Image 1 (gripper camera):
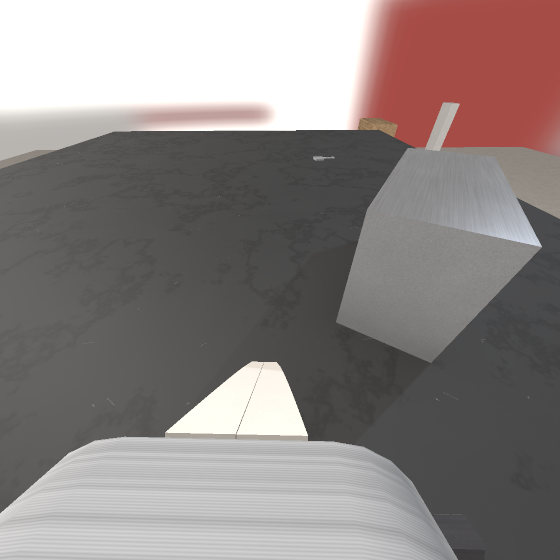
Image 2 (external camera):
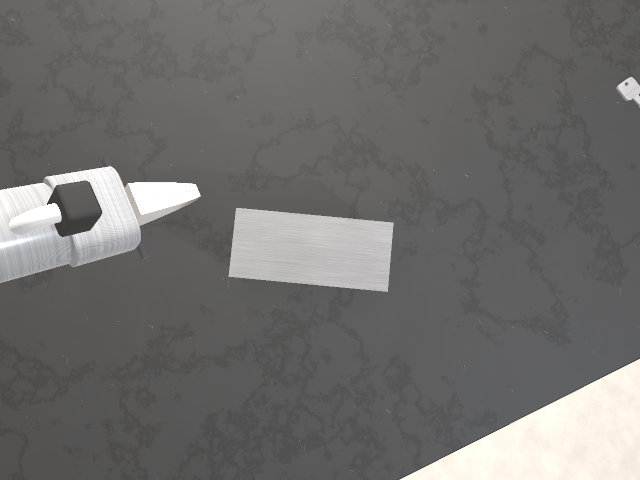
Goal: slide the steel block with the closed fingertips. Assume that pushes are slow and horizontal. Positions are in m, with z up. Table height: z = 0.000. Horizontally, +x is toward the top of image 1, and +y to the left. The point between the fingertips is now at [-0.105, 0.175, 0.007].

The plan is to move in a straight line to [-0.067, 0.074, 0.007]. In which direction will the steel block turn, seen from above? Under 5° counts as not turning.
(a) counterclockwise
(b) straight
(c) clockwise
a

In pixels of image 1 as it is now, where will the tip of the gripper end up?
[416, 314]

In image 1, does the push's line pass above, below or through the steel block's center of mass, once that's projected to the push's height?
Below it

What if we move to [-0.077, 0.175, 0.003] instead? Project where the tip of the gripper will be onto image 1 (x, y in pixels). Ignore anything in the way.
[266, 331]

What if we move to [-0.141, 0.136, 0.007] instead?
[351, 453]

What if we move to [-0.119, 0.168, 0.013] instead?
[276, 392]
